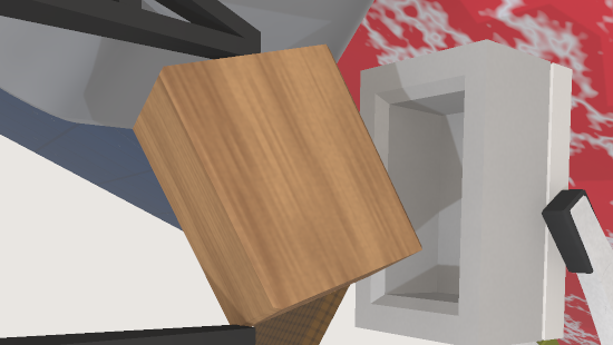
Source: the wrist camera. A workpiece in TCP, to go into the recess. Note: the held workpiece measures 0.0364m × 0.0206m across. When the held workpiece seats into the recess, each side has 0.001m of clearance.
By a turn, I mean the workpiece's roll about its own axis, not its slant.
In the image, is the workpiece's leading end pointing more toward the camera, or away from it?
Away

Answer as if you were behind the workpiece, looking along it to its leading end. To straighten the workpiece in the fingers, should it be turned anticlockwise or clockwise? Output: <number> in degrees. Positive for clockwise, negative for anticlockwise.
17

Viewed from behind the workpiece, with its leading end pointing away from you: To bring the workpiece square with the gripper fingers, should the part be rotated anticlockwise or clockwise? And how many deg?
Clockwise, 17 degrees

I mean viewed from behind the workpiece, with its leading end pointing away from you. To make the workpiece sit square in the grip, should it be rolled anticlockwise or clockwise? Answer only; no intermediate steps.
Clockwise
